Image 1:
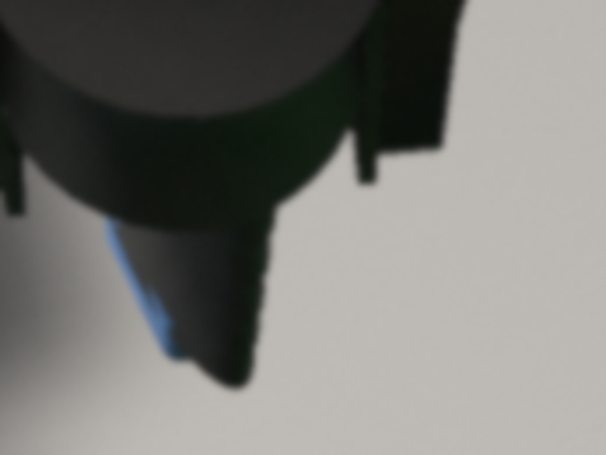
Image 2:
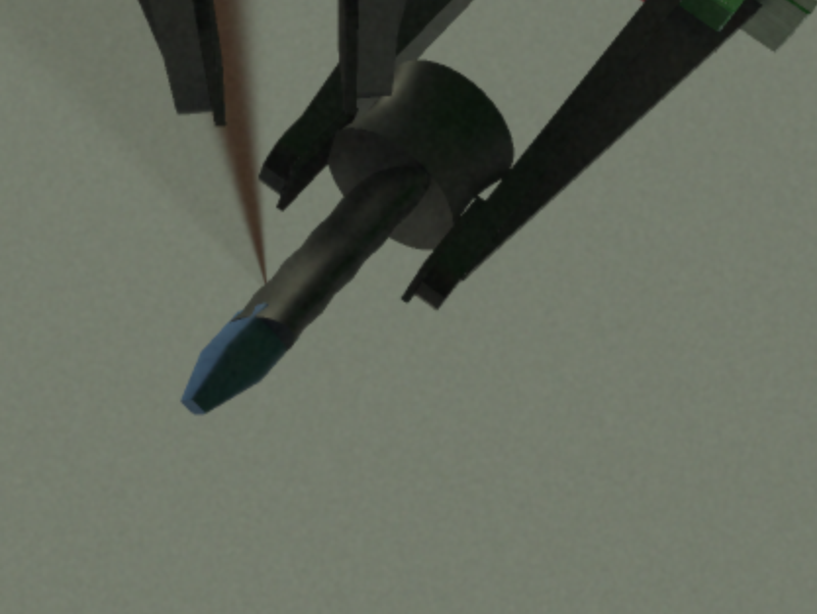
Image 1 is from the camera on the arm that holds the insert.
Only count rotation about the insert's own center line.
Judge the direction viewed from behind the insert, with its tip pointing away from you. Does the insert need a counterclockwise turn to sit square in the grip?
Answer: no
